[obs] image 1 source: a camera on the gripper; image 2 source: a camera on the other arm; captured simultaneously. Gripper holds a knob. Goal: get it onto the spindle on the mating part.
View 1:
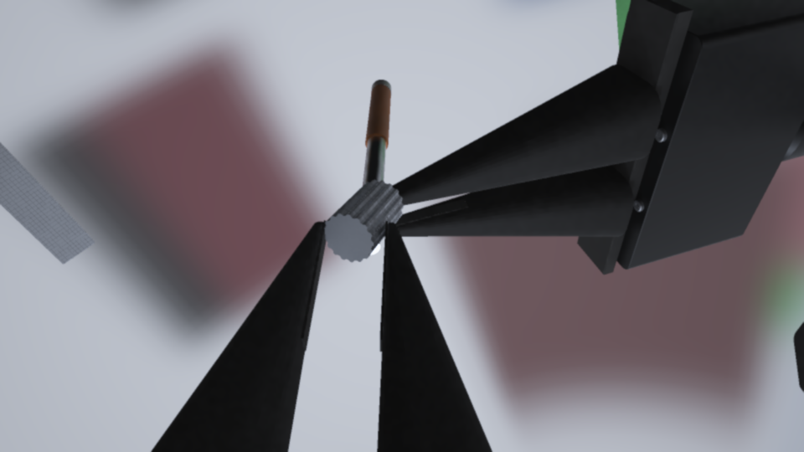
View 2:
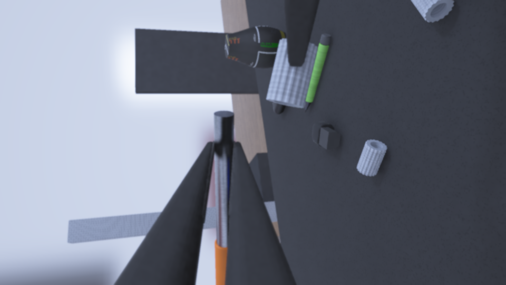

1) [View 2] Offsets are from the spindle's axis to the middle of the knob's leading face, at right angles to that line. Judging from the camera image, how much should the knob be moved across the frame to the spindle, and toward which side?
25.1 mm toward the left

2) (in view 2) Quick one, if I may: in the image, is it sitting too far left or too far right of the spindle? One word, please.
right
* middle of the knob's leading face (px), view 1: (380, 202)
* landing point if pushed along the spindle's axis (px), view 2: (283, 121)
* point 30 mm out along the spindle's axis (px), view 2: (223, 40)

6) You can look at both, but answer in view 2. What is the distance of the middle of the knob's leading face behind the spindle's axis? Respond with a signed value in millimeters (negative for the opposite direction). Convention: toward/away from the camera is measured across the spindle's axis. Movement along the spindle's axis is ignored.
-7.5

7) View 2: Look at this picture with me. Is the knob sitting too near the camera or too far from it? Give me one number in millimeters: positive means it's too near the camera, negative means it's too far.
+7.5 mm
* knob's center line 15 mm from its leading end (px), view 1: (360, 224)
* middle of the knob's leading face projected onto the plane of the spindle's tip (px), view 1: (381, 188)
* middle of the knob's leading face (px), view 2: (285, 103)
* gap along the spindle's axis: 7.5 mm
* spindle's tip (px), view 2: (223, 113)
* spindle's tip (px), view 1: (367, 246)

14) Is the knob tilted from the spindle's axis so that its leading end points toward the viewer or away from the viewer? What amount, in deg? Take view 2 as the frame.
toward, 20°
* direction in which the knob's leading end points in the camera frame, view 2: [-0.22, 0.97, 0.07]

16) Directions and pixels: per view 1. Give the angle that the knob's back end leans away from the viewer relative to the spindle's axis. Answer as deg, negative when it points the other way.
-8

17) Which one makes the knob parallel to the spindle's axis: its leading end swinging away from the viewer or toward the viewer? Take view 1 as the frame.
toward
